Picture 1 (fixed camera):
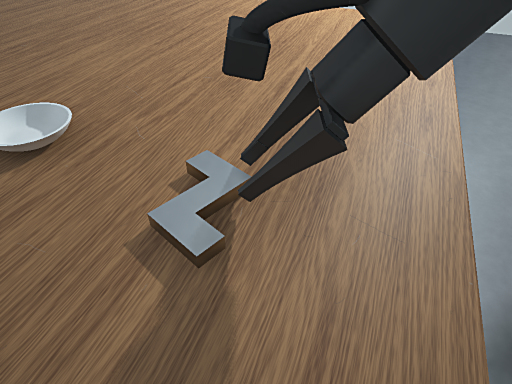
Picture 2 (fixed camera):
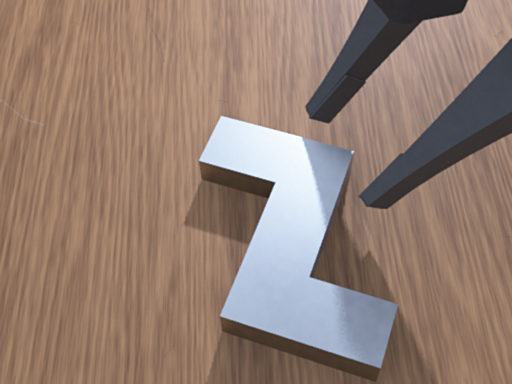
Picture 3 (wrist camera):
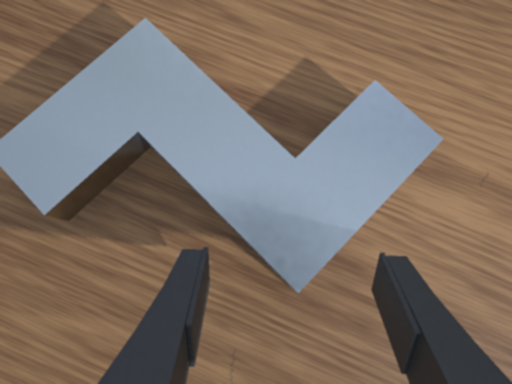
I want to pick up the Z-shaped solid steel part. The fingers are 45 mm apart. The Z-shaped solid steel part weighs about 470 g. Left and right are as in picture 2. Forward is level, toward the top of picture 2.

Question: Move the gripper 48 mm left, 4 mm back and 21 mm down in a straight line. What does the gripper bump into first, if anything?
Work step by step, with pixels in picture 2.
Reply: Path of the gripper's tip: [342, 158] to [233, 194]
Height above the table: 15 mm to -7 mm
After 12 mm, a finger hits the Z-shaped solid steel part at [333, 204].
Answer: The Z-shaped solid steel part
